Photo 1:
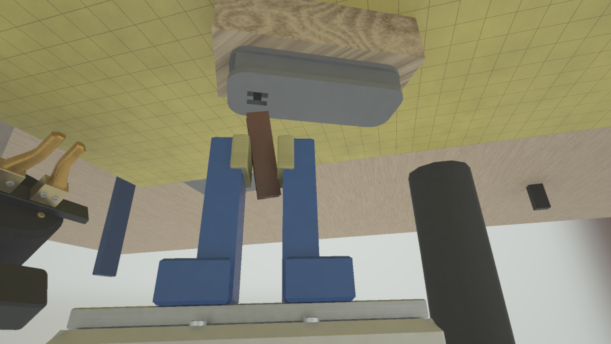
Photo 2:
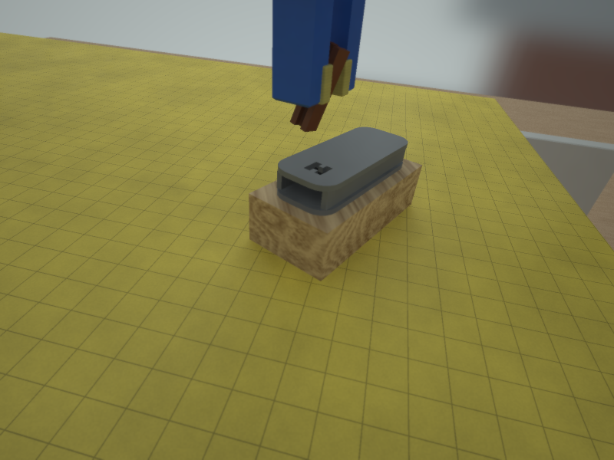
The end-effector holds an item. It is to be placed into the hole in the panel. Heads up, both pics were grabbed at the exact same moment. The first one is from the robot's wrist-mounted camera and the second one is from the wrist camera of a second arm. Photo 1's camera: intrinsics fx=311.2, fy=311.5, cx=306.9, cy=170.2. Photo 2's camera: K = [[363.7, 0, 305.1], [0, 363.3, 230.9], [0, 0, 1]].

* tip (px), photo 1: (257, 115)
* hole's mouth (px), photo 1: (257, 98)
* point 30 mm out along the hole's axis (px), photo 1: (254, 151)
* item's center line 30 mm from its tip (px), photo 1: (266, 181)
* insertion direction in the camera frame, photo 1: [-0.02, -0.91, 0.41]
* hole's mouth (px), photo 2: (318, 168)
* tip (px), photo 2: (303, 126)
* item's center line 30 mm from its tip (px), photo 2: (329, 62)
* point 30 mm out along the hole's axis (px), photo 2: (325, 105)
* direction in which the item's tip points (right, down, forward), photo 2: [-0.37, 0.76, 0.53]
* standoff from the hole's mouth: 17.5 mm
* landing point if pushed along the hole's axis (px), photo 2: (300, 160)
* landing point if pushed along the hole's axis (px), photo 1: (258, 84)
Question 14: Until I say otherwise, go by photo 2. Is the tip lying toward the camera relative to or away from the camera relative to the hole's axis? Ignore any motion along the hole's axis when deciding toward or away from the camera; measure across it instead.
away
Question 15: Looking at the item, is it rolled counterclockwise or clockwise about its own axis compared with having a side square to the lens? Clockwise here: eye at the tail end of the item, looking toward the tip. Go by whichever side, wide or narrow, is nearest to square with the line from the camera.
clockwise
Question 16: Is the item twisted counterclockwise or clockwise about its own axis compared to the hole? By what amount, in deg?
counterclockwise, 1.1°
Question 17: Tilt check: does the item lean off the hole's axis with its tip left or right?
left
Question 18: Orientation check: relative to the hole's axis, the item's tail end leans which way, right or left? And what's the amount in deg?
right, 17.5°
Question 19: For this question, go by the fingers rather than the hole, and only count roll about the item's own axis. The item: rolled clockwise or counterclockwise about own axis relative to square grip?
clockwise
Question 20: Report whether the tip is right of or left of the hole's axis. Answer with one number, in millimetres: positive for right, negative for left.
-9.0
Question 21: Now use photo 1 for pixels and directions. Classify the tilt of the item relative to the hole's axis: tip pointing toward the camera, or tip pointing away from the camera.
toward
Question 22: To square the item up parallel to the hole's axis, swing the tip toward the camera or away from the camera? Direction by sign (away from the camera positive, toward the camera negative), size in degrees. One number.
14.0
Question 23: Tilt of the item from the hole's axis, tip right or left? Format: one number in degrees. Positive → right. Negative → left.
-10.7
